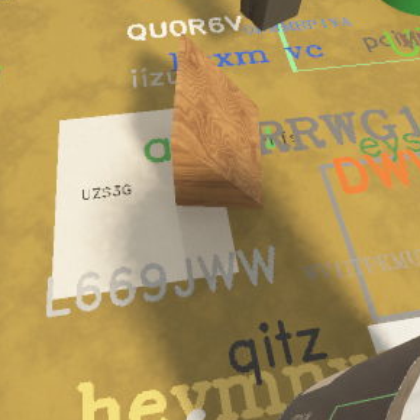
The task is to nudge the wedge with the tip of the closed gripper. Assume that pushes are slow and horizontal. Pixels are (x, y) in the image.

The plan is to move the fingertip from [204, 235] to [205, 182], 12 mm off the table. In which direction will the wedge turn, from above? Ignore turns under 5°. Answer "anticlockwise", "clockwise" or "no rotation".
no rotation
